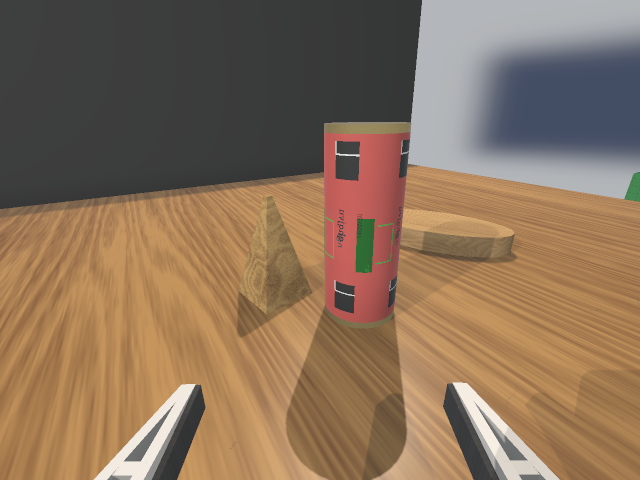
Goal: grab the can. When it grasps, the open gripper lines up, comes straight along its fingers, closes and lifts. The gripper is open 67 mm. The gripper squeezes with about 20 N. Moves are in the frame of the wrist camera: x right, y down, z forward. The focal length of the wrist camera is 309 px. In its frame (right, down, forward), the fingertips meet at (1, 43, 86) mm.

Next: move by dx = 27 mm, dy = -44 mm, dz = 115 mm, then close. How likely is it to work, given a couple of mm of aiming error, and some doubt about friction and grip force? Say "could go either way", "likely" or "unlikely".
unlikely

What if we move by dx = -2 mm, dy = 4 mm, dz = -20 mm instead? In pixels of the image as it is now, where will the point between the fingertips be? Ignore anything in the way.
(317, 461)

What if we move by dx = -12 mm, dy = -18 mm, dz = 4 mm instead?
(282, 327)
